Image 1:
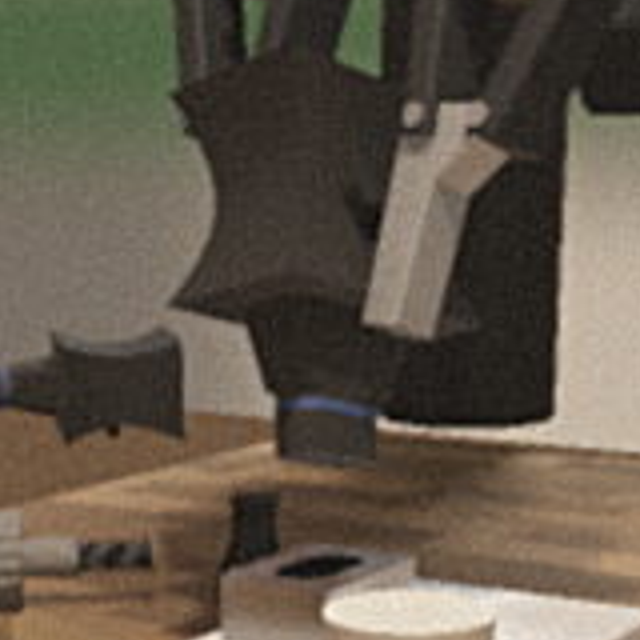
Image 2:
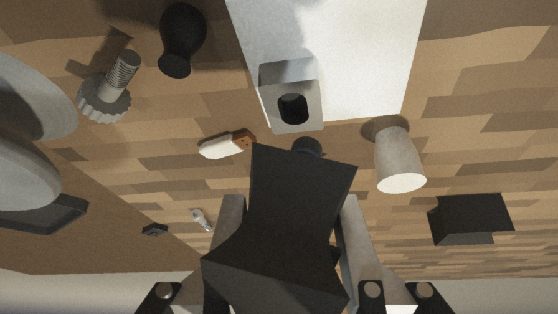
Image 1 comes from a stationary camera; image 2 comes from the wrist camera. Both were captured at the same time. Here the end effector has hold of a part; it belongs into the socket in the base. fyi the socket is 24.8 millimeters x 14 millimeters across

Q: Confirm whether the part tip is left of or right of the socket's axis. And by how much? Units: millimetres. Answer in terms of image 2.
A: Right, 4.8 mm
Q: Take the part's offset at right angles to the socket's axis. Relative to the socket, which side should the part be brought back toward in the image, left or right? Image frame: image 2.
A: Left
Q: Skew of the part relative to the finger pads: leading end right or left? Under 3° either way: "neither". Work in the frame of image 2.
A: Right
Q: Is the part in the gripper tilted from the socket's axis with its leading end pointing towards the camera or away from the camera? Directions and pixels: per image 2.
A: Away
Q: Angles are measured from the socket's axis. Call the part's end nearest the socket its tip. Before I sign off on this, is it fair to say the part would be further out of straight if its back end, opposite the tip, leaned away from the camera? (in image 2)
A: No
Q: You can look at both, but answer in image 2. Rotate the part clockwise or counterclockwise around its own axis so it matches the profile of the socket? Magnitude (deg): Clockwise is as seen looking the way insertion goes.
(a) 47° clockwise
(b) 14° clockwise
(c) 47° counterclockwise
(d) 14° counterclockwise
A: d
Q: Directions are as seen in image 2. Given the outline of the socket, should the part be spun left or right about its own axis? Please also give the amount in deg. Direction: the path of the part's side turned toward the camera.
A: Left, 14°
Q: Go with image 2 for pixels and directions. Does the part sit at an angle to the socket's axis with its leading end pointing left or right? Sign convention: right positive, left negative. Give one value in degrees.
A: +12
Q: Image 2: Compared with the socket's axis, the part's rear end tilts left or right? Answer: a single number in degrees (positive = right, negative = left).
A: -12
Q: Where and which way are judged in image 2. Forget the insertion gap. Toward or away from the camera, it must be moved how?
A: Toward the camera
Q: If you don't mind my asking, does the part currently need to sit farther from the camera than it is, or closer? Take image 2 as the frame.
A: closer
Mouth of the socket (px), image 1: (319, 566)
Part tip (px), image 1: (325, 459)
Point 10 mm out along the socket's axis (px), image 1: (318, 519)
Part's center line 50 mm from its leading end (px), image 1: (327, 218)
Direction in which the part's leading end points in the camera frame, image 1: [-0.01, 1.00, -0.02]
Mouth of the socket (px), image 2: (293, 110)
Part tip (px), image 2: (305, 155)
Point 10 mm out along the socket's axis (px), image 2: (294, 126)
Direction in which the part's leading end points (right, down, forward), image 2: [0.22, -0.66, 0.71]
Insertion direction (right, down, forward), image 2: [0.00, -0.86, 0.51]
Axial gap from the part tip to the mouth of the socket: 23.8 mm
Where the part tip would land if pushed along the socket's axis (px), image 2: (303, 114)
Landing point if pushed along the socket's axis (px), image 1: (325, 572)
